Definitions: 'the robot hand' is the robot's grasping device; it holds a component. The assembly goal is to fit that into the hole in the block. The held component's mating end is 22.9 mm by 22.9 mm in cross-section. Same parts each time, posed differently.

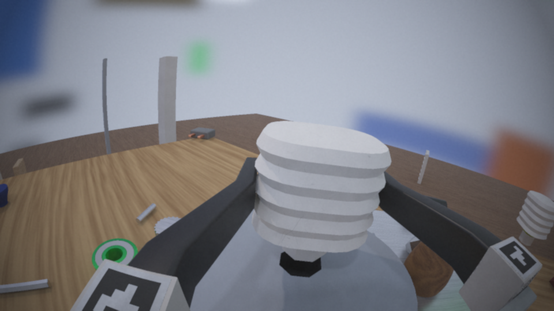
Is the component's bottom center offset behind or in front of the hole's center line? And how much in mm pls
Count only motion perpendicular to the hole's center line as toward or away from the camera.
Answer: 0.0 mm

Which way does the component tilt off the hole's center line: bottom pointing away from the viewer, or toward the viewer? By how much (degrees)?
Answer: 0°

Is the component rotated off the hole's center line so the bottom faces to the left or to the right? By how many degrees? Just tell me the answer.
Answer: 0°

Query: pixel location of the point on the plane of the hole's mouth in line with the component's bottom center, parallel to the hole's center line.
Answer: [300, 261]

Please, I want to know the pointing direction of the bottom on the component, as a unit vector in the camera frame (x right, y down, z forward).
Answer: [-0.09, 0.95, 0.31]

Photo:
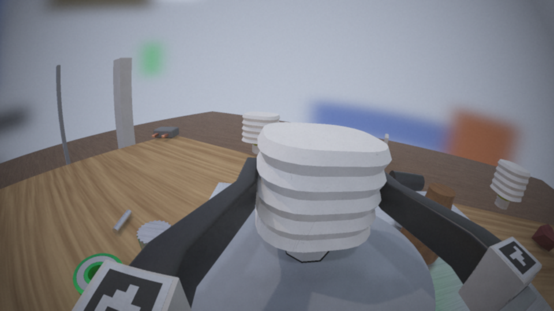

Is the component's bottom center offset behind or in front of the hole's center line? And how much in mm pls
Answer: 0.0 mm

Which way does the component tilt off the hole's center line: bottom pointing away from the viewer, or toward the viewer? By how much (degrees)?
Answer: 0°

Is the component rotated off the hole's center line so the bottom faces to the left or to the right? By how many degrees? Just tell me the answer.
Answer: 0°

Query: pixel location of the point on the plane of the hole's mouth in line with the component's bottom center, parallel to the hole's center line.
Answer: [306, 246]

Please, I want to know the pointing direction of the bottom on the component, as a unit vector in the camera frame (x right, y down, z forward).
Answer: [-0.06, 0.95, 0.32]

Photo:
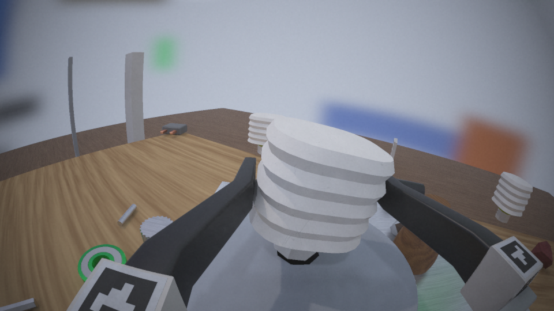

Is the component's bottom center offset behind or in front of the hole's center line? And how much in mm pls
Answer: in front, 3.7 mm

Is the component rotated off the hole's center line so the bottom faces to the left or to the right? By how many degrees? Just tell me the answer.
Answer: left, 8°

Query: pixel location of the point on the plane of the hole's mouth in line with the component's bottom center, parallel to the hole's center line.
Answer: [292, 253]

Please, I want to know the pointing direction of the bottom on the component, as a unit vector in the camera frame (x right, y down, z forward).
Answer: [-0.23, 0.92, 0.33]

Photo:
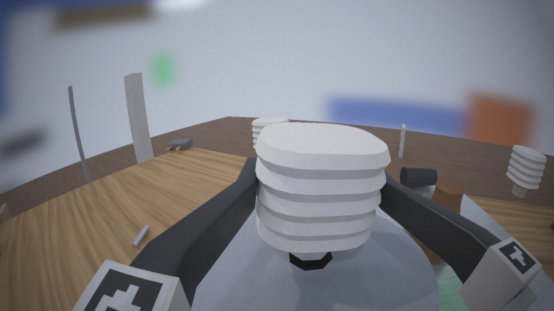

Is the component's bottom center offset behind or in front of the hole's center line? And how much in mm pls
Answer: behind, 1.2 mm

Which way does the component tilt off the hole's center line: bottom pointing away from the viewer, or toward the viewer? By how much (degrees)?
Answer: away, 1°

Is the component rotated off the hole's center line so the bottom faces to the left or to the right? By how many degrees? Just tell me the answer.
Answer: left, 4°

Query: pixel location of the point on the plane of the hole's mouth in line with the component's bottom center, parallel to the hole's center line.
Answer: [307, 252]

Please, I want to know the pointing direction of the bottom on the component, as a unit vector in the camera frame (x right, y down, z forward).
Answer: [-0.03, 0.94, 0.35]

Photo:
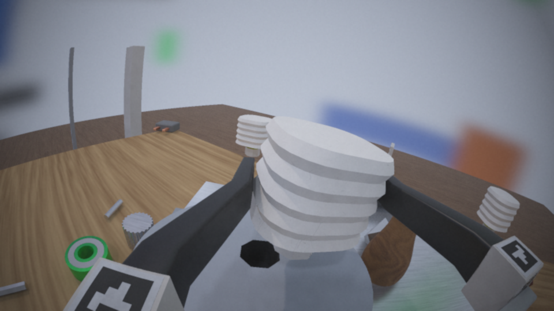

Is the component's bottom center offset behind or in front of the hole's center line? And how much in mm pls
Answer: in front, 5.5 mm

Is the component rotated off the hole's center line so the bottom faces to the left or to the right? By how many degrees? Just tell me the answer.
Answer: left, 7°

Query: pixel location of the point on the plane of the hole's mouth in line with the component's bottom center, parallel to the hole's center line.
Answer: [287, 265]

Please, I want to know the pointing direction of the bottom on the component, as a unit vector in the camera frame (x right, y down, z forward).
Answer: [-0.25, 0.91, 0.33]

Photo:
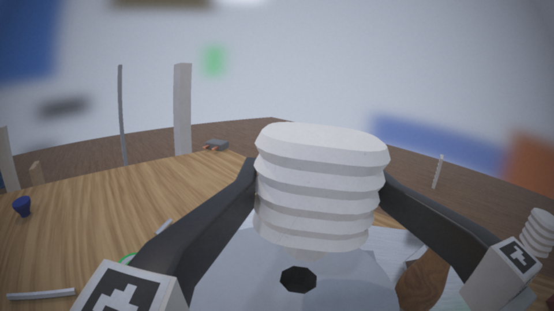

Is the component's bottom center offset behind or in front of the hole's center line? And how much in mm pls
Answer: in front, 6.0 mm

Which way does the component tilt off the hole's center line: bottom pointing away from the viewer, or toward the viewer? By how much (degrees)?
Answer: 0°

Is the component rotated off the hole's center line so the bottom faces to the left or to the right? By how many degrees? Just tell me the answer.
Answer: 0°

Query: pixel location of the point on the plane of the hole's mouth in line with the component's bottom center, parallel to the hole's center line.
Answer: [297, 286]

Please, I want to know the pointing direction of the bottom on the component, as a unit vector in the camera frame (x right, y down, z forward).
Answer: [-0.07, 0.95, 0.30]

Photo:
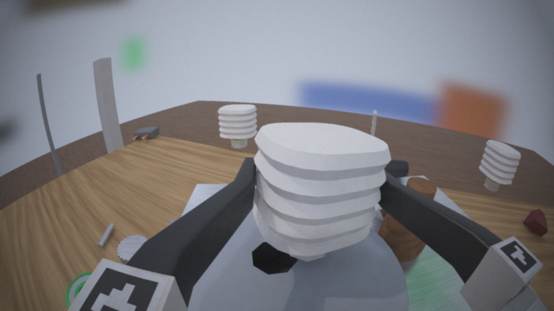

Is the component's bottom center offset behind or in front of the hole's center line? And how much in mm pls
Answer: behind, 5.5 mm

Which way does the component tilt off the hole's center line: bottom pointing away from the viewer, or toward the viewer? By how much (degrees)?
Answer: toward, 4°

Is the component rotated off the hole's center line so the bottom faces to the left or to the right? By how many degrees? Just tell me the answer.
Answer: left, 3°

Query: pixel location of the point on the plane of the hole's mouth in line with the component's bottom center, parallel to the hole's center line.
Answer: [305, 250]

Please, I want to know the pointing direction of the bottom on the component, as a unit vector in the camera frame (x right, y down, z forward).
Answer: [-0.06, 0.94, 0.34]

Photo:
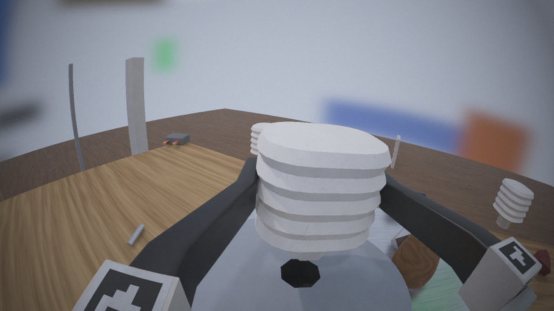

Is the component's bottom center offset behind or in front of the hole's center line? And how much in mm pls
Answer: 0.0 mm

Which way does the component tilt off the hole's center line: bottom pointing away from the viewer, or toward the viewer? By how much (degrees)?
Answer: 0°

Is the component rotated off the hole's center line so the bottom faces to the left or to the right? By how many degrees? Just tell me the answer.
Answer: 0°

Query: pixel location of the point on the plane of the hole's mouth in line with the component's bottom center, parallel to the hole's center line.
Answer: [300, 272]

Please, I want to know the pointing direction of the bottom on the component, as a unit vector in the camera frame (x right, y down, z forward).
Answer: [-0.06, 0.94, 0.34]
